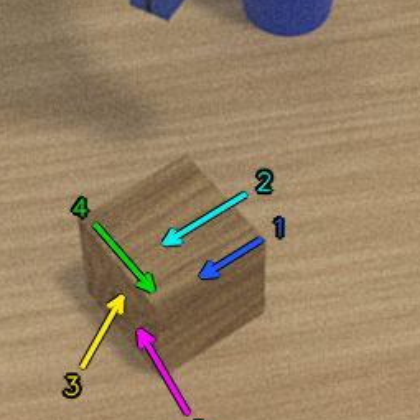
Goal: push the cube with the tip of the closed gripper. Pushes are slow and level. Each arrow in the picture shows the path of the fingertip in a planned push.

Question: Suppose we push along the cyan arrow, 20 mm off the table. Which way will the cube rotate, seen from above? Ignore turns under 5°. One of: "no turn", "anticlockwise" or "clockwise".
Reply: anticlockwise
